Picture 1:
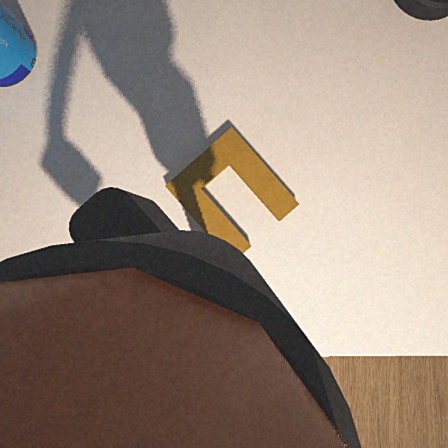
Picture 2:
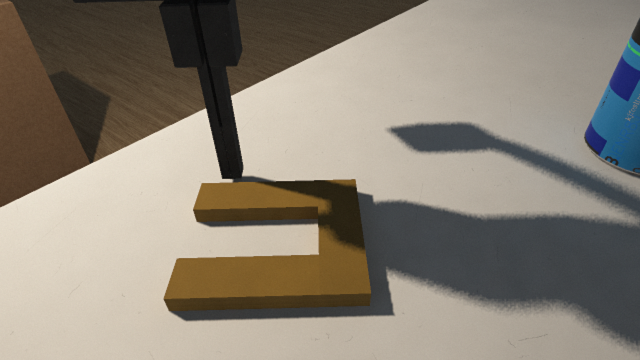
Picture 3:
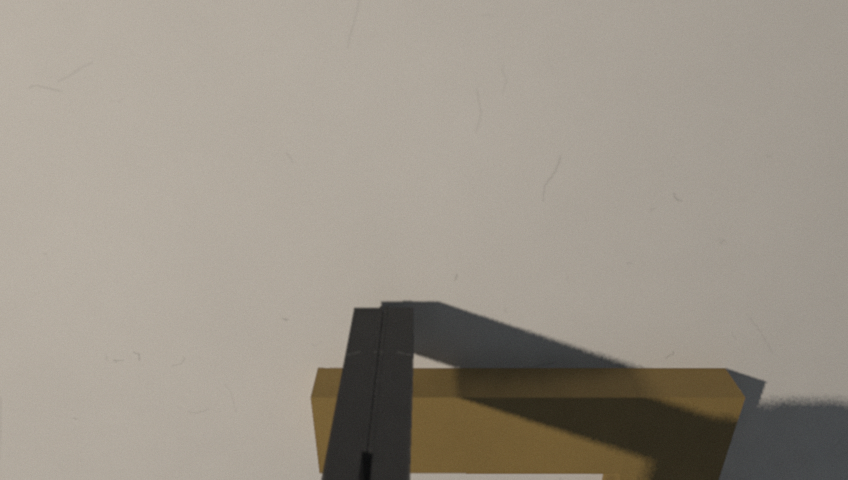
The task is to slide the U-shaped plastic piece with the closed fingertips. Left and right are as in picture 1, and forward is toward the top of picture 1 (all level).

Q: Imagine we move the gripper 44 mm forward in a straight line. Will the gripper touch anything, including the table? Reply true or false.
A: true
